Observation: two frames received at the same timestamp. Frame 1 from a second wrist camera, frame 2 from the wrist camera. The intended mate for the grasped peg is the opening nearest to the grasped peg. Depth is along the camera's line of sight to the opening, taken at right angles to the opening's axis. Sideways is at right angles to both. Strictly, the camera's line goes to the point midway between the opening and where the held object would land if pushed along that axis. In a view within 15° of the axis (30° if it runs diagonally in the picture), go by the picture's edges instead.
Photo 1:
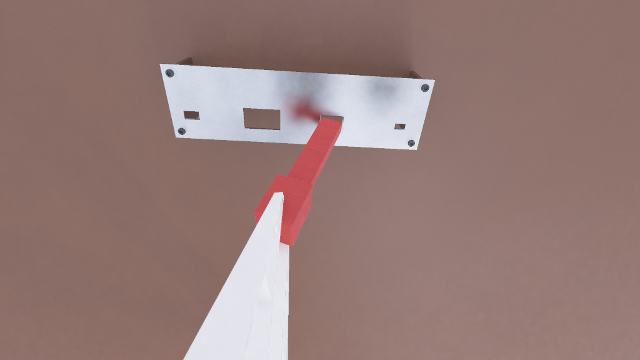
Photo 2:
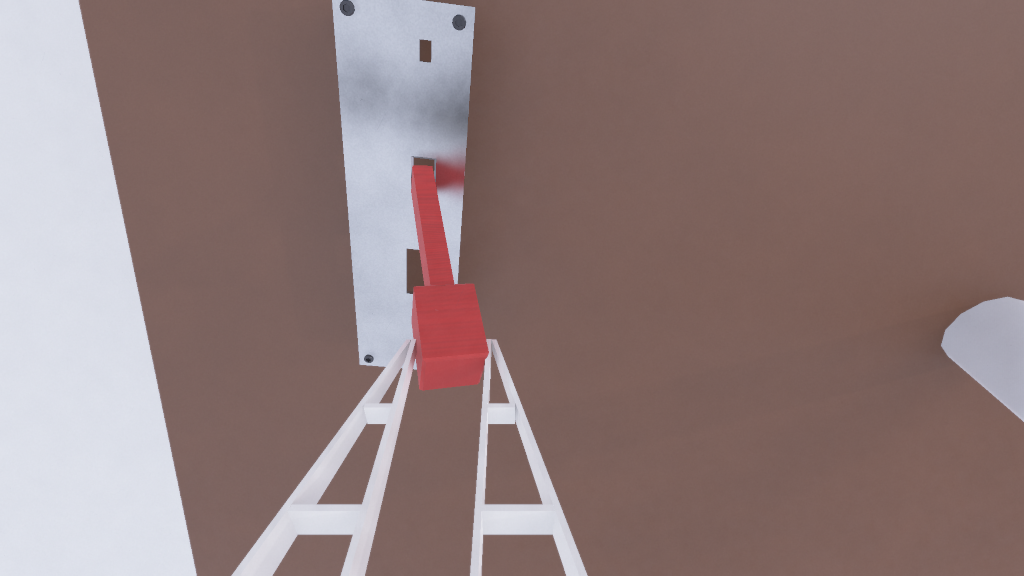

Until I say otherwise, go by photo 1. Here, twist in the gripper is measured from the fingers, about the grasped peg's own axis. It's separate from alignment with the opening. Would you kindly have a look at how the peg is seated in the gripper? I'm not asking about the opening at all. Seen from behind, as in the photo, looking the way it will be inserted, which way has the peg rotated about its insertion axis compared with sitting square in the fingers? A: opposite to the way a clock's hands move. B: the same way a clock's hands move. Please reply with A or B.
B
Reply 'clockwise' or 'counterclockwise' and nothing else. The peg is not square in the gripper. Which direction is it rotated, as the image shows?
clockwise
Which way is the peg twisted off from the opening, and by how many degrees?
Clockwise, 3°
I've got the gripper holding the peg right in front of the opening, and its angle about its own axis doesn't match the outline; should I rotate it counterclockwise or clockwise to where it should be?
Rotate it 3° counterclockwise.
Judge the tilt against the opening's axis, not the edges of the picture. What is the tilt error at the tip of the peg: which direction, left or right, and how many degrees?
Right, 21°
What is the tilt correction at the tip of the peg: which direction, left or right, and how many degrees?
Left, 21°
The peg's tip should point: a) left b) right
a
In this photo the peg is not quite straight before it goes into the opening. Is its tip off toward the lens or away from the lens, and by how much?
Toward the lens, 12°
